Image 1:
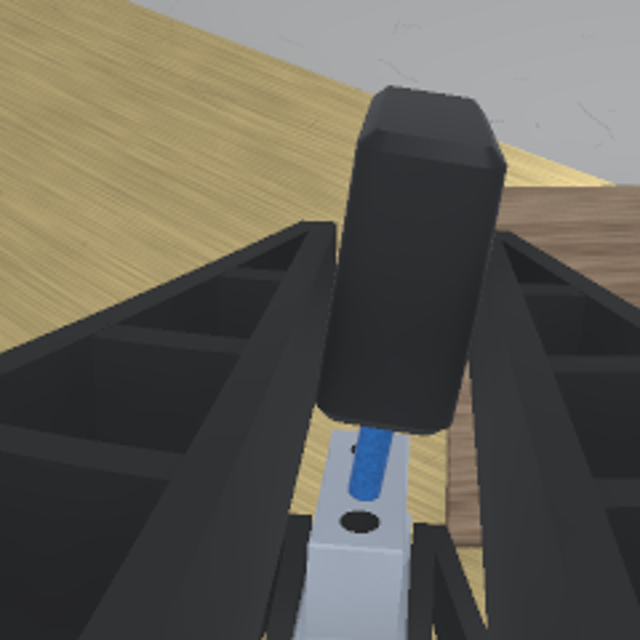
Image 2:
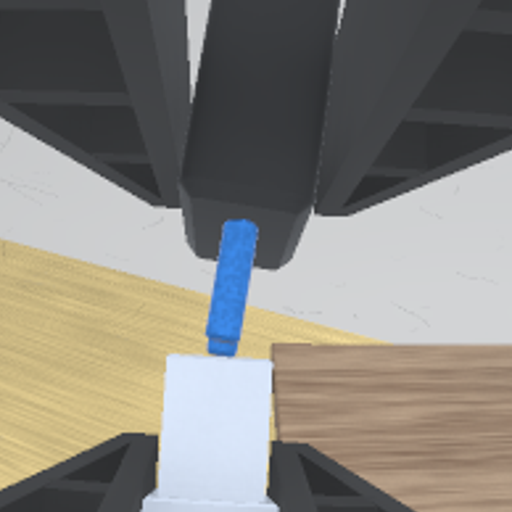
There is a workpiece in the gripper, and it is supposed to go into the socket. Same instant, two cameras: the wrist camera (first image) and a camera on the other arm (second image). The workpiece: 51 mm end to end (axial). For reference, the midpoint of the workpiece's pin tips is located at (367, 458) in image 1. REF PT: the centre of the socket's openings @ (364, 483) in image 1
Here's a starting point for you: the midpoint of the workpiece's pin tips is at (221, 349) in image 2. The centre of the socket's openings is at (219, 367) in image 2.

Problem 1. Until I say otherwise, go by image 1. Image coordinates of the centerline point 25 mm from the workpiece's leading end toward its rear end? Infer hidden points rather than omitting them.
(399, 300)
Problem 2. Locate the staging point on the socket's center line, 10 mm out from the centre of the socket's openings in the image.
(368, 423)
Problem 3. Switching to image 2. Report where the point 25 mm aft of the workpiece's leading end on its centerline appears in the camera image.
(250, 171)
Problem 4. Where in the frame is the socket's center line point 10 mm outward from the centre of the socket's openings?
(223, 292)
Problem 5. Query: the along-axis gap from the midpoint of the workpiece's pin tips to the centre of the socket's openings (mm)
2.7 mm
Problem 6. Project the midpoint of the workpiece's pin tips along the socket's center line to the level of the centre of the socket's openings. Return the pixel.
(220, 369)
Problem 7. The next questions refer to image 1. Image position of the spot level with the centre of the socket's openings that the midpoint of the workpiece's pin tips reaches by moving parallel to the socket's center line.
(366, 474)
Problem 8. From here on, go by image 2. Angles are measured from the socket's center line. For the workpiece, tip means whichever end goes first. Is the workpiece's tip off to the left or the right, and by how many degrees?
The left, 7°
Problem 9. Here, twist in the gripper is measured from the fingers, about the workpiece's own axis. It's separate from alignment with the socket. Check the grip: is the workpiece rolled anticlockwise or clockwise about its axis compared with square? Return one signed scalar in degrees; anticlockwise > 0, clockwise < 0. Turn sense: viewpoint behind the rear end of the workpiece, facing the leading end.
0
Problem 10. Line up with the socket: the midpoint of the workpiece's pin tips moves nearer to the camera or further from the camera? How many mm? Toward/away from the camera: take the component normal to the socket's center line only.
nearer, 2.6 mm
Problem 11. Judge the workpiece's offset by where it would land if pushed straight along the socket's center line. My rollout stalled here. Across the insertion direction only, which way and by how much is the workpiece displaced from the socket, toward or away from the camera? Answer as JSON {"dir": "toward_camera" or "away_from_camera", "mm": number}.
{"dir": "away_from_camera", "mm": 2.6}
